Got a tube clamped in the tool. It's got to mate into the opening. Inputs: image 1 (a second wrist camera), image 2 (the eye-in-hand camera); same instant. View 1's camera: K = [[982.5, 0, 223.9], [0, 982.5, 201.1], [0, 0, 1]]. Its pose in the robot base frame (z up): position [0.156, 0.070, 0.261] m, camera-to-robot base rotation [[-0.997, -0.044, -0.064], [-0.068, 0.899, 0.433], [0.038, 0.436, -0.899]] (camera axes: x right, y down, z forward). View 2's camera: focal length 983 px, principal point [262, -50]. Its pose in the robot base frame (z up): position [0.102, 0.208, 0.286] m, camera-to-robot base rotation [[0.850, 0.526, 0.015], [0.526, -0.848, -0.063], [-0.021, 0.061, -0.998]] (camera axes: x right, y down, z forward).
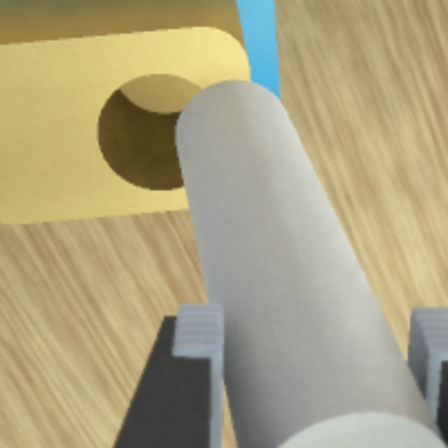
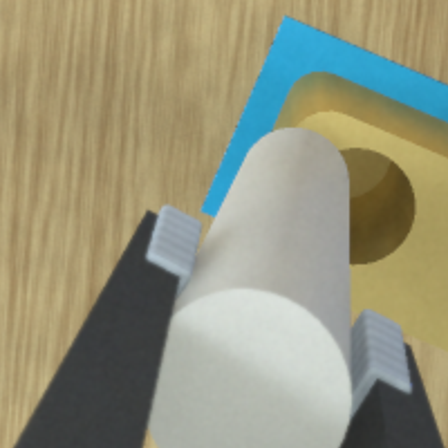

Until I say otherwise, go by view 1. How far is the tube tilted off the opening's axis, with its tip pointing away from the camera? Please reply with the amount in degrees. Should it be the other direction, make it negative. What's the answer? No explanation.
-1.6

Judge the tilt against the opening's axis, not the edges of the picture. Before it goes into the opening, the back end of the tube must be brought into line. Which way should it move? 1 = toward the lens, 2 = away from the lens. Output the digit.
1

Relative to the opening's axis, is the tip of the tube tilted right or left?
Left

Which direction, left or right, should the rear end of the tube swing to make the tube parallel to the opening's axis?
Left
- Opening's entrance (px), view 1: [160, 133]
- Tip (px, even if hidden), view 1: [232, 132]
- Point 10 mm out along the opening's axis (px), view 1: [159, 151]
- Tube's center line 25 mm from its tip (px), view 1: [248, 181]
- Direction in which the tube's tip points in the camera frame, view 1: [-0.12, -0.46, 0.88]
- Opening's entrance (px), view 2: [355, 206]
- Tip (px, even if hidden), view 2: [294, 181]
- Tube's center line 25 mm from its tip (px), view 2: [288, 208]
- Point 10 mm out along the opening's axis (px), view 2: [359, 220]
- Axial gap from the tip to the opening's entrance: 2.1 mm
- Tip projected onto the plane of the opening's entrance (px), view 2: [294, 178]
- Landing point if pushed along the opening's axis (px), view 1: [231, 129]

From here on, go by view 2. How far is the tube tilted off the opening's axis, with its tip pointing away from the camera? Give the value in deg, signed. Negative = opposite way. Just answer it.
4.2

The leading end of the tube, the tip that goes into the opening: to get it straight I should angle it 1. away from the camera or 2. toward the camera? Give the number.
2
